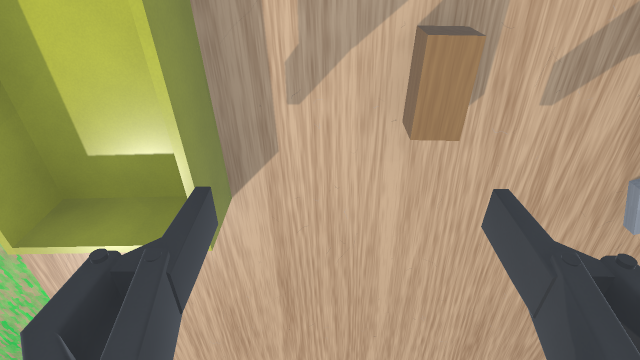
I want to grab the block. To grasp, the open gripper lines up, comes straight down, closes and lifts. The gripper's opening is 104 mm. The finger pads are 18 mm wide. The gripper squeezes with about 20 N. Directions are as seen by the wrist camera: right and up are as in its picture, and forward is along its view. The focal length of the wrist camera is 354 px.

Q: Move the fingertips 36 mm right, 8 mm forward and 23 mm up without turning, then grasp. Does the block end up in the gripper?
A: No

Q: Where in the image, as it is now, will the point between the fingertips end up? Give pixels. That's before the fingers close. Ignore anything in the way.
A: [438, 149]

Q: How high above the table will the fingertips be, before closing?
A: 25 mm
